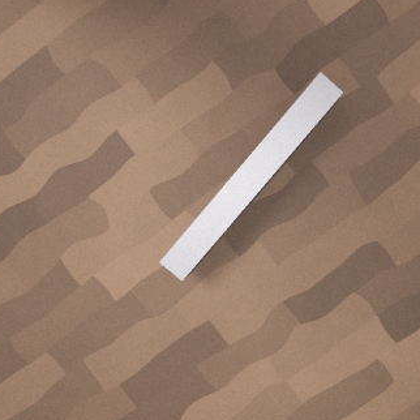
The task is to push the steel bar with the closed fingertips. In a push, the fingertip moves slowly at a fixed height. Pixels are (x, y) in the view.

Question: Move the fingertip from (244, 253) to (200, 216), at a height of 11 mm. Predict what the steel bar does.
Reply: It slides, and turns clockwise by about 15° (seen from above).
